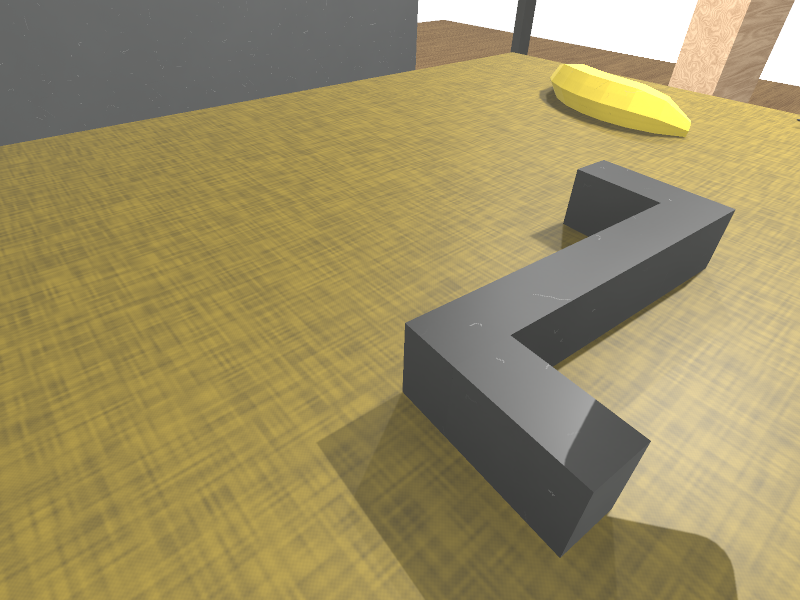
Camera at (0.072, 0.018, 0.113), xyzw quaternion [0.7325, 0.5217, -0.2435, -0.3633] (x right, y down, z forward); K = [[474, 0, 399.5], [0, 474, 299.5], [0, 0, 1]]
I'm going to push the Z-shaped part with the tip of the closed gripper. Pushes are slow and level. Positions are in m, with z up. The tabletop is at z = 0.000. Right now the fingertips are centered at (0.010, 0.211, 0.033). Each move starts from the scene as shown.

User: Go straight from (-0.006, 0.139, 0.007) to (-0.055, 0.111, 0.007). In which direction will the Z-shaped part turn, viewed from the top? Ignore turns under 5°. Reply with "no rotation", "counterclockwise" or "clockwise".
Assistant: clockwise

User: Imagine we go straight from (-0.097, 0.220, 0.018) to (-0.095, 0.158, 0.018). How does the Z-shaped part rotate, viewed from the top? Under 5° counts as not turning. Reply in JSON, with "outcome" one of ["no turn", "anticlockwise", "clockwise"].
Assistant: {"outcome": "anticlockwise"}
